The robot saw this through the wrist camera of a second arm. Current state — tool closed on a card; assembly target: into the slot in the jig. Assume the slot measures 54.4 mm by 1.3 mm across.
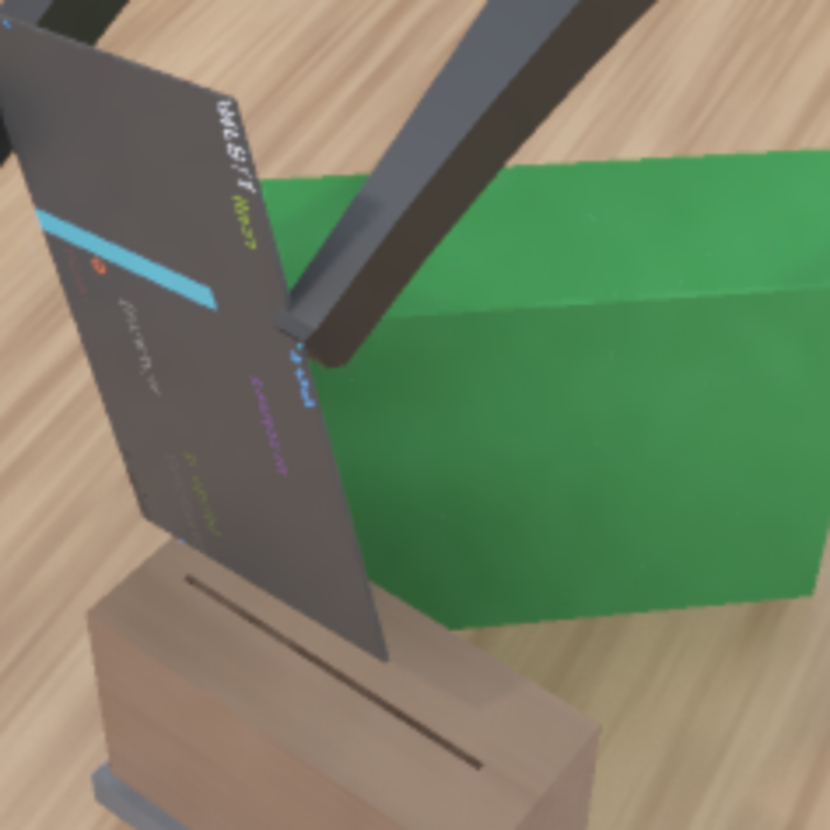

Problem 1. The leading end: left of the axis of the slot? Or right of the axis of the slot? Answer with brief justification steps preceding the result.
Leading end at (259, 585), slot at (328, 668)
Gap along the axis ≈ 9.4 mm
Pushed straight in, it lands at (261, 626)
Its miss has a component of 64.8 px left
Scale that way ≈ 7.02 px/mm
Offset = 64.8 / 7.02 = 9.2 mm
=> Left
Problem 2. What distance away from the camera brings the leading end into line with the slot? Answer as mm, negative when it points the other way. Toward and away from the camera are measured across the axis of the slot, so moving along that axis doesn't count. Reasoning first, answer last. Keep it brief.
Leading end at (259, 585), slot at (328, 668)
Gap along the axis ≈ 9.4 mm
Pushed straight in, it lands at (261, 626)
Its miss has a component of 46.7 px farther from the camera
Scale that way ≈ 5.64 px/mm
Offset = 46.7 / 5.64 = 8.3 mm
=> -8.3
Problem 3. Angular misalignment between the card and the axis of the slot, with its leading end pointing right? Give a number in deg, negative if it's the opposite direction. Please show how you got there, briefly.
Leading end at (259, 585)
50 mm back along its center line: (168, 297)
If it were straight, that would be at (244, 332)
The difference has a component of 76.4 px left
At about 8.05 px/mm, that's 76.4 / 8.05 = 9.5 mm
Its tail end leans asin(9.5 / 50) = 11° that way, so its leading end points right
=> 11
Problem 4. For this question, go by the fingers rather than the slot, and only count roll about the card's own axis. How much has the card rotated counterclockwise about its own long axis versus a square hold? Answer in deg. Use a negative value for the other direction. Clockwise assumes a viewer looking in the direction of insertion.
-7
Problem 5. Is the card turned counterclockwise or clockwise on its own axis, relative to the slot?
Clockwise
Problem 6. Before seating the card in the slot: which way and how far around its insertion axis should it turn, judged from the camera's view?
counterclockwise 7°
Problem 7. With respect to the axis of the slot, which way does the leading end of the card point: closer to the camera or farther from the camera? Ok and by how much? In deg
10° closer
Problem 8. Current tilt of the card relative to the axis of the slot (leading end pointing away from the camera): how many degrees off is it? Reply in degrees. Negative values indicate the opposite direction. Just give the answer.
-10
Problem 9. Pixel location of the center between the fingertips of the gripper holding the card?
(123, 244)
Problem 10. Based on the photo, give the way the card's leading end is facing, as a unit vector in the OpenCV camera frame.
[0.15, 0.82, 0.55]
